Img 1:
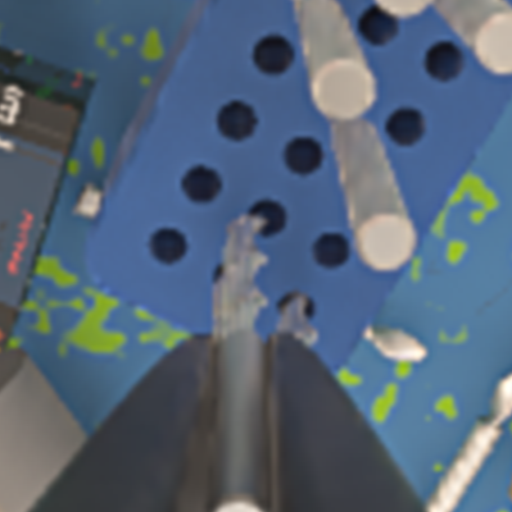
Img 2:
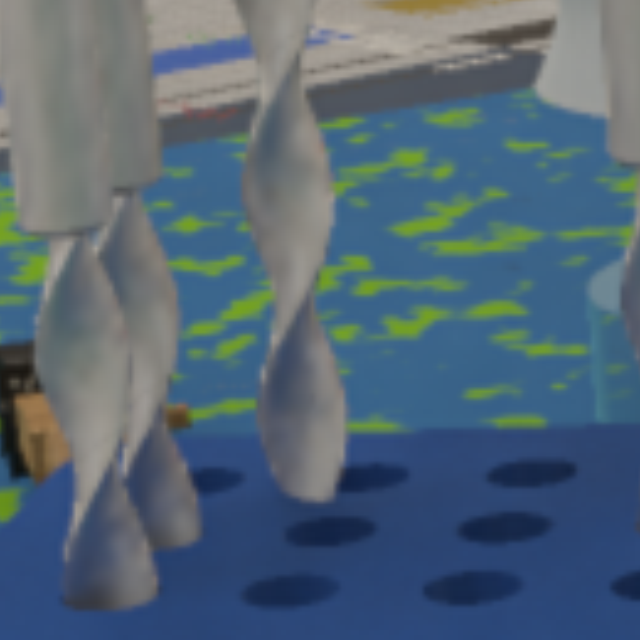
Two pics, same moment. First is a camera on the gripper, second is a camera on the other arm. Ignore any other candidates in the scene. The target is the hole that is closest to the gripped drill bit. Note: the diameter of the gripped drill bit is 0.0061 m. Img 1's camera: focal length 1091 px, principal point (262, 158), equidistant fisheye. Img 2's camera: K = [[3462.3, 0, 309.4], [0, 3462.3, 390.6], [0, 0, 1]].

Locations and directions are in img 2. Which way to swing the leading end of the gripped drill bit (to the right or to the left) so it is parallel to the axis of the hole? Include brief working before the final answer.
Leading end at (306, 490)
20 mm back along its center line: (287, 198)
If it were straight, that would be at (277, 199)
The difference has a component of 10.2 px to the right
At about 15.26 px/mm, that's 10.2 / 15.26 = 0.7 mm
Its back end leans asin(0.7 / 20) = 2° that way, so its leading end points to the left
So: Right
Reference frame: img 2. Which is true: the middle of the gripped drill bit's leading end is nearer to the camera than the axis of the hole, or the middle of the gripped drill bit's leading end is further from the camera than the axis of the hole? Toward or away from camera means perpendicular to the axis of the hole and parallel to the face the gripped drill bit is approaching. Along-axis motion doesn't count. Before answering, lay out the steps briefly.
Img 2: leading end at (306, 490), hole at (328, 531)
Img 1: leading end at (245, 225), hole at (267, 218)
Let g be the gap along the axis, d the offset away from img 2's camera, and s the offset to the right in img 2
s ≈ -1.2 mm
In img 2 it looks 2.9 mm out along the axis: 0.95 g + 0.3 d = 2.9
In img 1 it looks -3.5 mm across the axis (right is positive): -0.96 d + 0.29 s = -3.5
Solving: g = 2.0 mm, d = 3.3 mm
So: Further
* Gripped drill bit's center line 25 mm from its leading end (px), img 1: (244, 288)
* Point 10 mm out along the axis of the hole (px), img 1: (268, 242)
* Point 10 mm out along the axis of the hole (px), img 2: (314, 386)
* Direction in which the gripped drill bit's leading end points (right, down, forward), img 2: [0.06, 0.97, 0.25]
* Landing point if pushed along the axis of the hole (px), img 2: (309, 518)
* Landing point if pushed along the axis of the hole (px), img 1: (245, 220)
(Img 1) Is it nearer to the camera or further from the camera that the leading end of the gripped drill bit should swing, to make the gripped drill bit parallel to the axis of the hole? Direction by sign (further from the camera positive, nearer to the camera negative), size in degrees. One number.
-2
